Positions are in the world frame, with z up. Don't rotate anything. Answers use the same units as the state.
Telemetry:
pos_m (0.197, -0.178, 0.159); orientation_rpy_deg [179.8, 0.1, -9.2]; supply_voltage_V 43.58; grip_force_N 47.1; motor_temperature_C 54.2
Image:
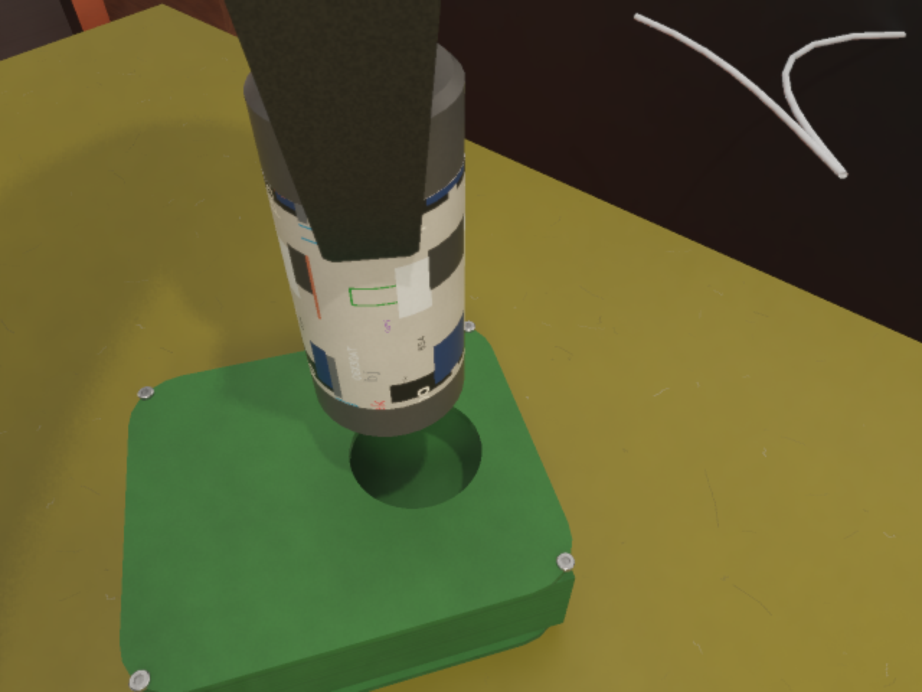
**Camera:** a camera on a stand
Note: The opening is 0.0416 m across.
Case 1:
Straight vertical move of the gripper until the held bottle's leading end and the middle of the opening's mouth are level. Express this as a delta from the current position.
(0.000, 0.000, -0.037)
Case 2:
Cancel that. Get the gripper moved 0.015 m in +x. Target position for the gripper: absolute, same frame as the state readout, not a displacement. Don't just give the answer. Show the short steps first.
Now at (0.197, -0.178, 0.159)
Move by (0.015, 0.000, 0.000)
x: 0.197 + 0.015 = 0.212
y: -0.178 + 0.000 = -0.178
z: 0.159 + 0.000 = 0.159
=> (0.212, -0.178, 0.159)
